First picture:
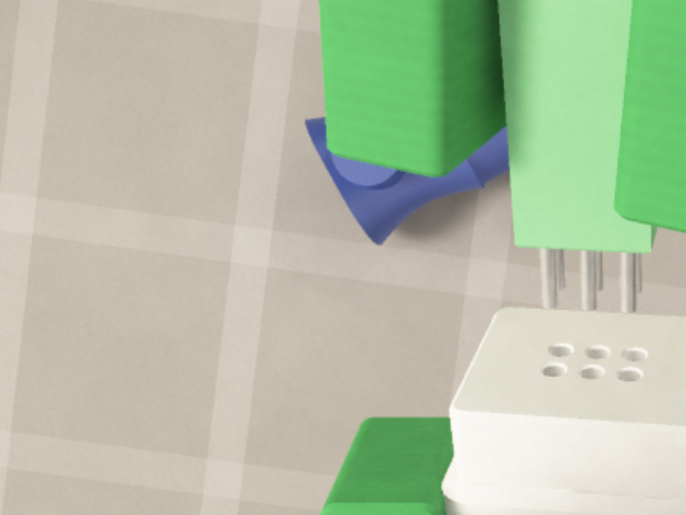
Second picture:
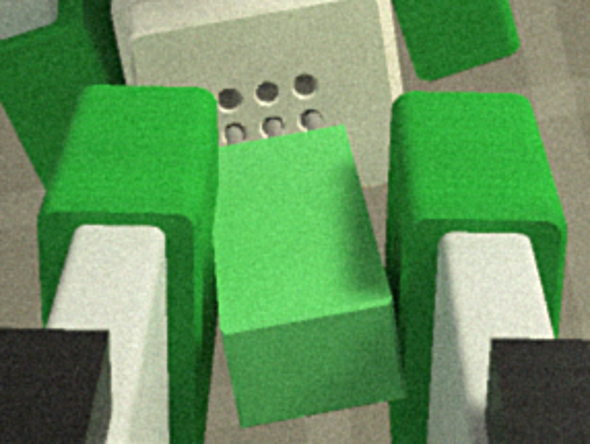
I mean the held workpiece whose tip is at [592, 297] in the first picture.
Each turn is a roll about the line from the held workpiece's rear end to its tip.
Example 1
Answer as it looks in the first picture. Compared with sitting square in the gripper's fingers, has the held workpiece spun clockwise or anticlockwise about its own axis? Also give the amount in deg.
9.8 degrees anticlockwise

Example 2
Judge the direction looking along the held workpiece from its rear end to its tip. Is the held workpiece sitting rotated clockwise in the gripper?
no

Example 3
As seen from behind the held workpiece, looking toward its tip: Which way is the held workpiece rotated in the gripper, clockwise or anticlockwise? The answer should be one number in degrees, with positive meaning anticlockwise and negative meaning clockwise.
+9.8

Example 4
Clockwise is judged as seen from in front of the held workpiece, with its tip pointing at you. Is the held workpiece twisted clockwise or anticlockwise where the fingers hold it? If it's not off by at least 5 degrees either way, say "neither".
clockwise
